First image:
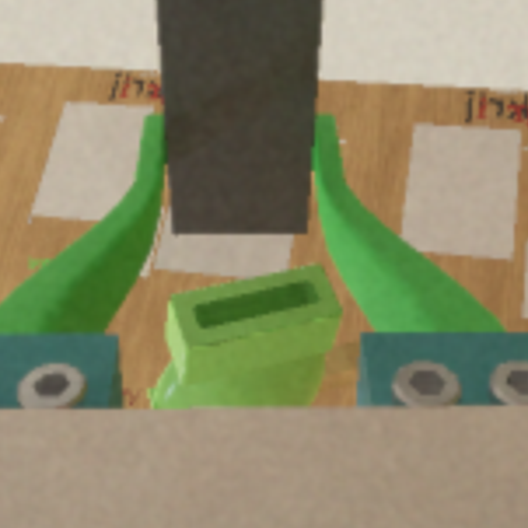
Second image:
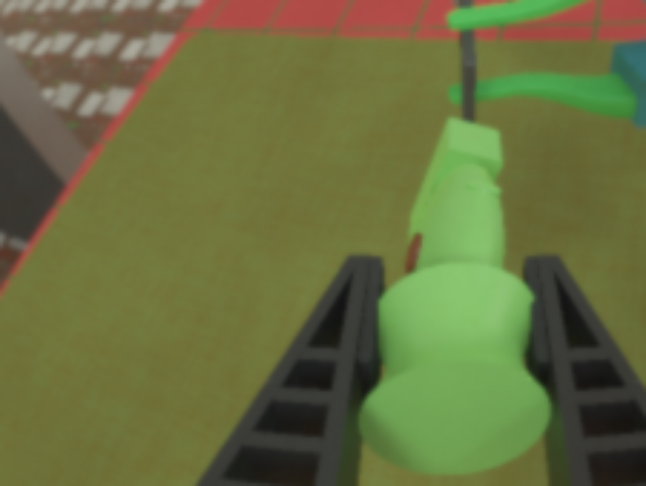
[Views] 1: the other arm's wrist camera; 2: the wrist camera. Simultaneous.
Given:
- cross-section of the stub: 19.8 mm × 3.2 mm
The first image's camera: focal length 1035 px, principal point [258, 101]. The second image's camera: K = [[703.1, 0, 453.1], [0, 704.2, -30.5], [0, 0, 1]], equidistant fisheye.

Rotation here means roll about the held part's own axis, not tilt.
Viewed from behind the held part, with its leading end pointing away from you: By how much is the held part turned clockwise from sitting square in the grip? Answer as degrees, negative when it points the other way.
18.3
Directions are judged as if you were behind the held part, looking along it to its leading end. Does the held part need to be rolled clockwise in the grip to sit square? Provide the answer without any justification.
No
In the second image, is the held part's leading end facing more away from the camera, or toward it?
Away
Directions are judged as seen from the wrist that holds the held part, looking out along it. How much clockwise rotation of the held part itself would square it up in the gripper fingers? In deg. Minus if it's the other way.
-18.3
